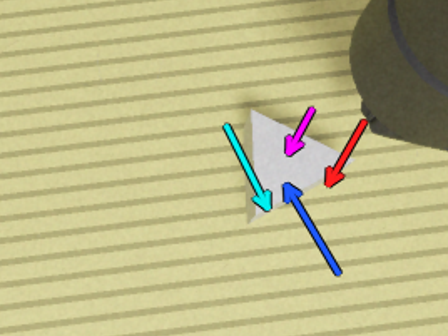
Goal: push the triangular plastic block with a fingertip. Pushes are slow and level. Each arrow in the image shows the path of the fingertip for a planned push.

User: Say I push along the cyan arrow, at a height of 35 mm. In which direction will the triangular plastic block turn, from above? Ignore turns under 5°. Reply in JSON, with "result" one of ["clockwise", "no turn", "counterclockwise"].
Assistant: {"result": "counterclockwise"}

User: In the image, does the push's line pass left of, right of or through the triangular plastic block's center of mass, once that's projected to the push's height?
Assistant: Left of it
